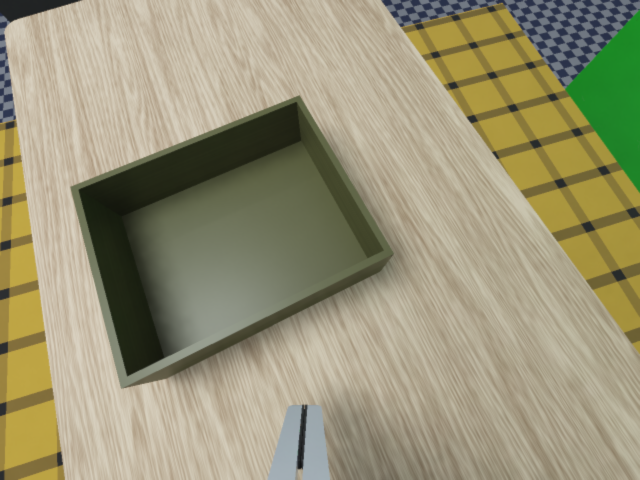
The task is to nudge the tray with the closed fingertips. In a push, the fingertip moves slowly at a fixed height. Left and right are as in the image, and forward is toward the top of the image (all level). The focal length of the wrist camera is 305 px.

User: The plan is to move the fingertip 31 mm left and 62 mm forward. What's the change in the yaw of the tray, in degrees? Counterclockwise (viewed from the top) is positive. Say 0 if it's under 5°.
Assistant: 0

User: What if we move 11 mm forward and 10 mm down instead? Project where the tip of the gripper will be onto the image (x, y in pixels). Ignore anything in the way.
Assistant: (306, 381)

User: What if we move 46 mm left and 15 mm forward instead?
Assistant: (213, 375)
